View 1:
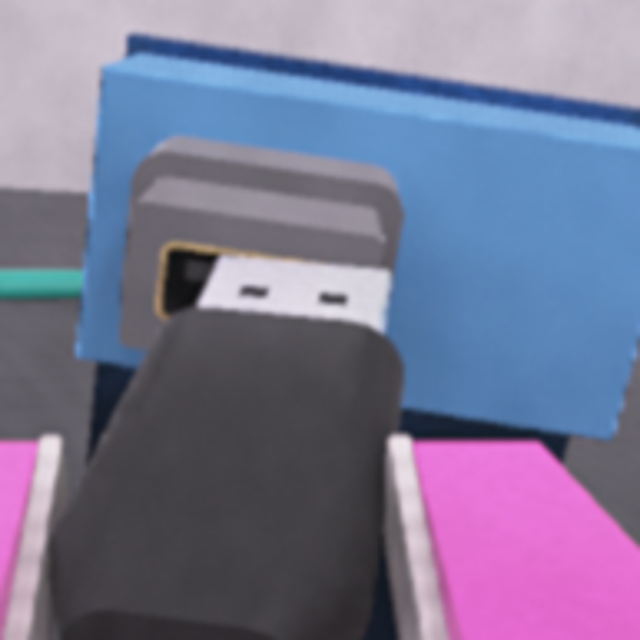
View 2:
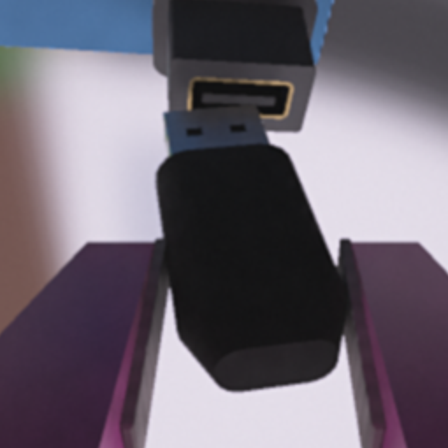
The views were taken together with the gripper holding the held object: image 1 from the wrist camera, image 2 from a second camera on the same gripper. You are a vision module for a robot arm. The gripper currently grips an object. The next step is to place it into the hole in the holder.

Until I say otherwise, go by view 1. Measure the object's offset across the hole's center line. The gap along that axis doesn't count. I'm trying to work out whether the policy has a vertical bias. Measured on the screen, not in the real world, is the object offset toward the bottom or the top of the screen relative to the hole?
Top
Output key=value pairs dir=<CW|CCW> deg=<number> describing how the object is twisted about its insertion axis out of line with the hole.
dir=CCW deg=5
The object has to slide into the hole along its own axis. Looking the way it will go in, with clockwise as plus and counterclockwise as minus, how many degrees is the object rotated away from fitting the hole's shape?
-5°
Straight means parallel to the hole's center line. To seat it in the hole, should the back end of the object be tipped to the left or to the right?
right
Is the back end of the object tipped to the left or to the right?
left
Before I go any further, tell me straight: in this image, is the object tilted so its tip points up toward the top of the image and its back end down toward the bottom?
Yes
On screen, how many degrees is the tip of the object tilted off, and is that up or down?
12°, up
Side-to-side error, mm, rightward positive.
4 mm
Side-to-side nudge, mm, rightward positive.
-4 mm
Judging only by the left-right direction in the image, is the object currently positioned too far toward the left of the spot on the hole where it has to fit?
No
